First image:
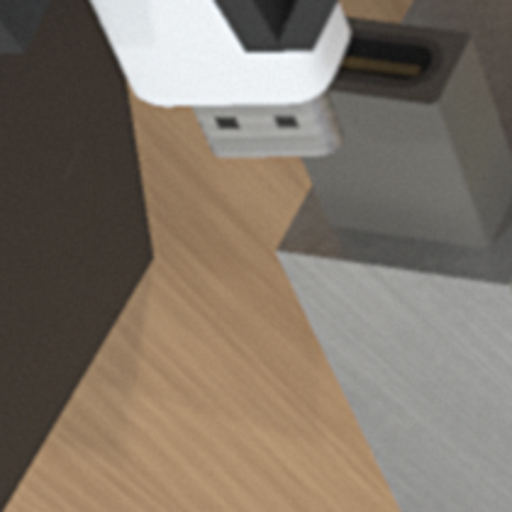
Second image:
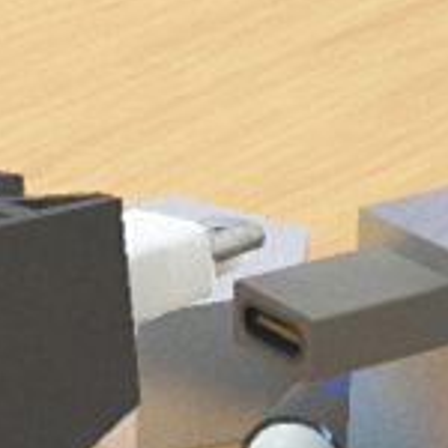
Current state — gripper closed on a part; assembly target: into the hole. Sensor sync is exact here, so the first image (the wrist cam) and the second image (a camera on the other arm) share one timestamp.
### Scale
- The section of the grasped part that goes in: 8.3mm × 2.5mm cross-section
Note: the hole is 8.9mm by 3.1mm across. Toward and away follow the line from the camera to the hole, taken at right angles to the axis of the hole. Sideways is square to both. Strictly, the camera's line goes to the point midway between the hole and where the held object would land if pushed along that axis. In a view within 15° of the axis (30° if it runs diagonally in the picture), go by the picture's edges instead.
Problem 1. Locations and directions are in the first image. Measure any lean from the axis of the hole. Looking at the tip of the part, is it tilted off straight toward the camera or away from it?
Toward
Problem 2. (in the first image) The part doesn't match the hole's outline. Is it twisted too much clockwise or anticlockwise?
anticlockwise
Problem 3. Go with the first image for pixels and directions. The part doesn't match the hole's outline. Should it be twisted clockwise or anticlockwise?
clockwise
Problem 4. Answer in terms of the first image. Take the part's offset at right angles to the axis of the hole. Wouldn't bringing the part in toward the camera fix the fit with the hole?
No
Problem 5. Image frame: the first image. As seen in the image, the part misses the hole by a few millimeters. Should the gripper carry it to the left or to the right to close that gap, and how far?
To the right, 7.0 mm
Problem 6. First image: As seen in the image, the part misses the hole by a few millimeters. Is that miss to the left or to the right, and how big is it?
To the left, 7.0 mm
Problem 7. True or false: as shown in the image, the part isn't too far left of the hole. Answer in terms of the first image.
False
